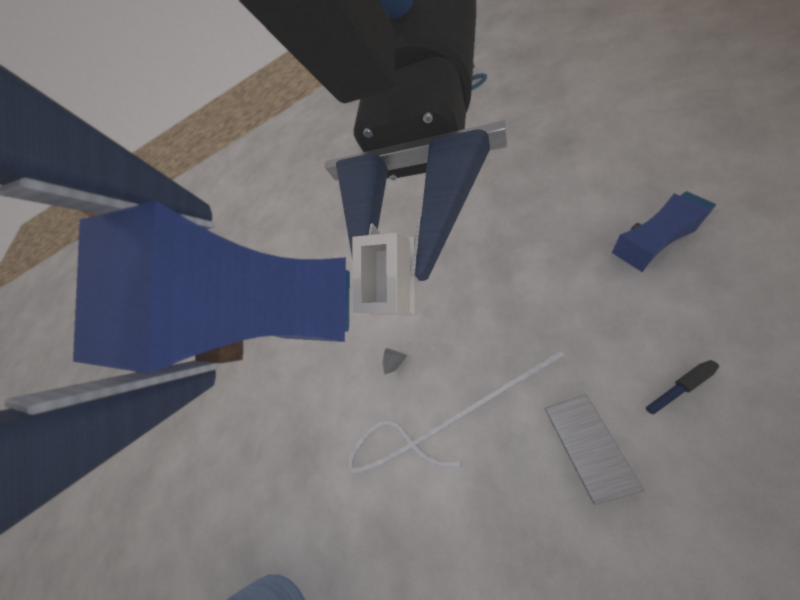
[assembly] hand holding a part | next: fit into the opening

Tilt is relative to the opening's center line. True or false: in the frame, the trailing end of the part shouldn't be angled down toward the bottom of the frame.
False
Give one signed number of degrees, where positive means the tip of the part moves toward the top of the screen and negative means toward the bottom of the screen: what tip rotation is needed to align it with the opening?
2
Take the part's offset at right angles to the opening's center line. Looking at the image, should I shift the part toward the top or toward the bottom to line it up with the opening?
Shift it toward the top of the image.
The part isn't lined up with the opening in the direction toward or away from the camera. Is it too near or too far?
Too far
